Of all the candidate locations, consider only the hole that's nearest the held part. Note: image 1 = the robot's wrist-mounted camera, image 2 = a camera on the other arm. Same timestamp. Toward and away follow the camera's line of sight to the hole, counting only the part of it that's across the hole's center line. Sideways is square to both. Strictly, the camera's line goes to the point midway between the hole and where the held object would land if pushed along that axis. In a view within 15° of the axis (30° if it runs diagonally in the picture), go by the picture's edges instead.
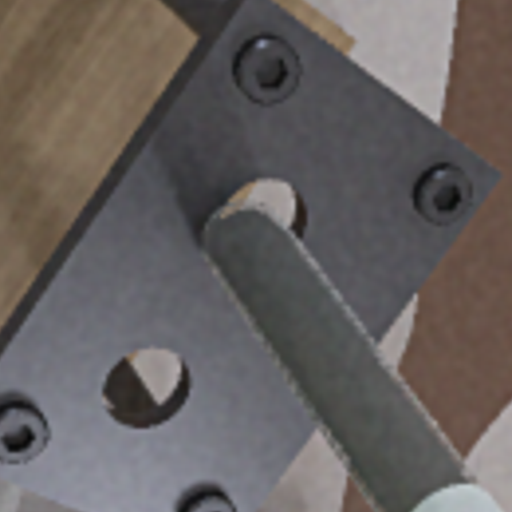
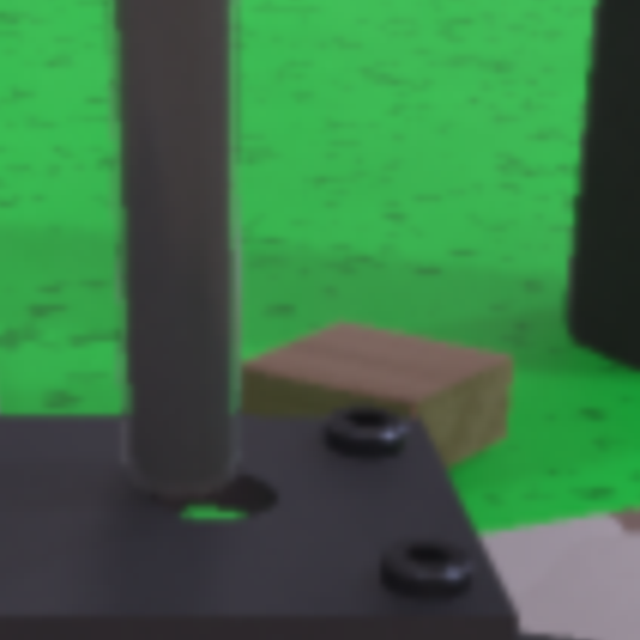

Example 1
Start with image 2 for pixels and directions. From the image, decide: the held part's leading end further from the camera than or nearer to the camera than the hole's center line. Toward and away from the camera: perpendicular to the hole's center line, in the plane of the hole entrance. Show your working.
Image 2: tip at [182, 471], hole at [213, 493]
Image 1: tip at [239, 234], hole at [264, 223]
Let g be the gap along the axis, d the offset away from image 2's camera, and s the offset to the right in image 2
s ≈ -2.4 mm
In image 2 it looks 1.4 mm out along the axis: 0.92 g + 0.38 d = 1.4
In image 1 it looks -0.8 mm out along the axis: 0.53 g - 0.84 d - 0.09 s = -0.8
Solving: g = 0.8 mm, d = 1.7 mm
=> Further

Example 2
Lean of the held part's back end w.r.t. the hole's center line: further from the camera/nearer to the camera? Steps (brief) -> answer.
If it were straight, the held part would be seen about 68° from end-on
It's seen about 62° from end-on
Its back end leans 68 - 62 = 6° nearer to the camera, so its tip points further from the camera
=> Nearer

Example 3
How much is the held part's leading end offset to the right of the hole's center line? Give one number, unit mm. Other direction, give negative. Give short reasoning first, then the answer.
Tip at [182, 471], hole at [213, 493]
Gap along the axis ≈ 0.8 mm
Pushed straight in, it lands at [181, 482]
Its miss has a component of 32.5 px to the left
Scale that way ≈ 13.58 px/mm
Offset = 32.5 / 13.58 = 2.4 mm
=> -2.4
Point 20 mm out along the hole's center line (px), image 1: [342, 310]
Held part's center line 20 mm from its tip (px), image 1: [319, 346]
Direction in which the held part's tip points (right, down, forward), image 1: [-0.49, -0.63, 0.60]
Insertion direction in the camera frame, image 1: [-0.49, -0.54, 0.68]
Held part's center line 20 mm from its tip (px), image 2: [176, 210]
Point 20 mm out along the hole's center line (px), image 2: [231, 221]
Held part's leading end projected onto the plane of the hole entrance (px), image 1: [236, 231]
